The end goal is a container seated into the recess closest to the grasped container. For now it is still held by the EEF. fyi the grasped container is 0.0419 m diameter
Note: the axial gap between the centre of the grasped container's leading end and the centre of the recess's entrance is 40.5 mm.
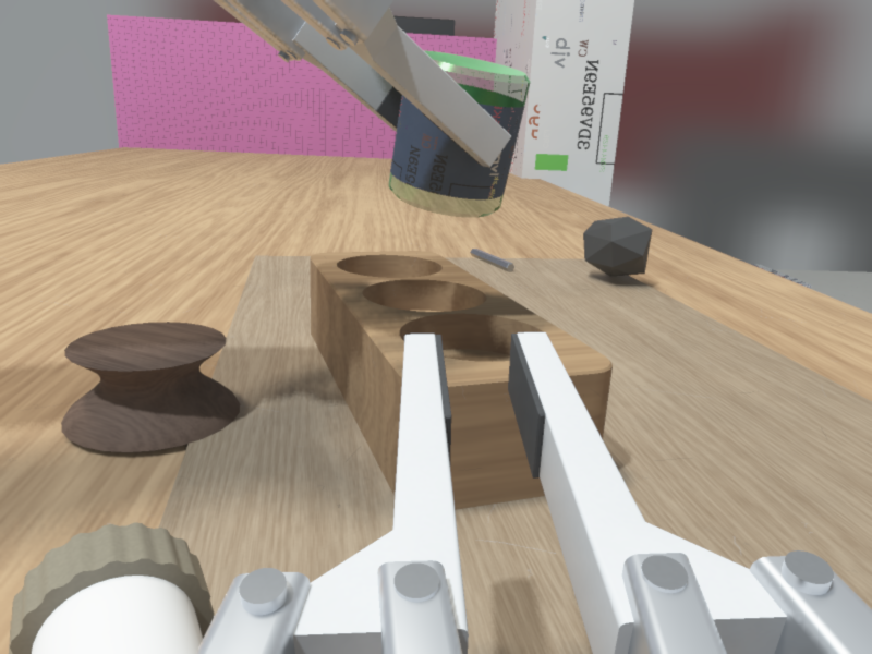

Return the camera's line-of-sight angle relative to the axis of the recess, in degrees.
75°
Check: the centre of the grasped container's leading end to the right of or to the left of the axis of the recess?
right
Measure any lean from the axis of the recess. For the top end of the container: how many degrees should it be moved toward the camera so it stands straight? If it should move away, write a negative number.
-9°
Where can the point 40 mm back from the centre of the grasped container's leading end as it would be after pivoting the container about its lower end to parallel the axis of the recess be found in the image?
(449, 83)
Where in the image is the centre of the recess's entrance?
(424, 294)
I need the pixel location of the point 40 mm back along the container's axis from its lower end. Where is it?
(466, 86)
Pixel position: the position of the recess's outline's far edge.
(426, 279)
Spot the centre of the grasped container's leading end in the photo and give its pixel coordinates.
(443, 199)
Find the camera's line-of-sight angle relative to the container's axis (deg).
74°
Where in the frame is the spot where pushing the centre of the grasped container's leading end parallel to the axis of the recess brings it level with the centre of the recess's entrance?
(438, 305)
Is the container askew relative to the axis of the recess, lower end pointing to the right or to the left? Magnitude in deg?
left, 8°
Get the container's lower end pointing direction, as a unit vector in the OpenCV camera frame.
[-0.18, 0.88, 0.45]
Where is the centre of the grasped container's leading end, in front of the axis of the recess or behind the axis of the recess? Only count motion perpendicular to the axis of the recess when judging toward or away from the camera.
in front
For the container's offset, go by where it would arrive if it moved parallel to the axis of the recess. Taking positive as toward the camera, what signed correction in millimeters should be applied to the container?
-16 mm
